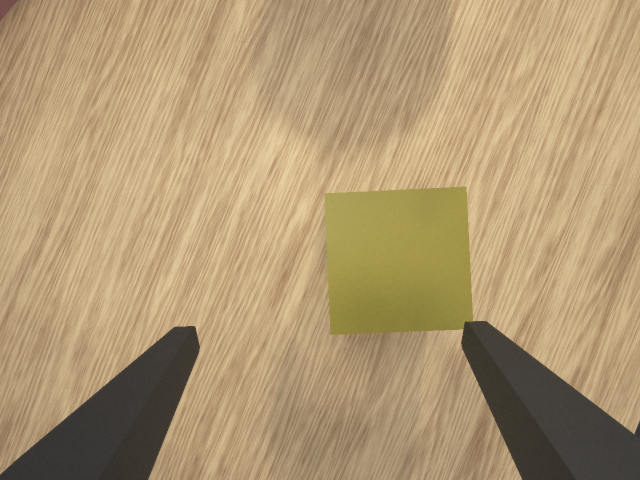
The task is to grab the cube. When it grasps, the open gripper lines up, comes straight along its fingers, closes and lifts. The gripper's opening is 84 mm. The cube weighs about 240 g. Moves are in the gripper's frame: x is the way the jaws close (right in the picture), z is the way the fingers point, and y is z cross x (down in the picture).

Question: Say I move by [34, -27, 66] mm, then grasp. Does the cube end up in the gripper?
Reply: Yes
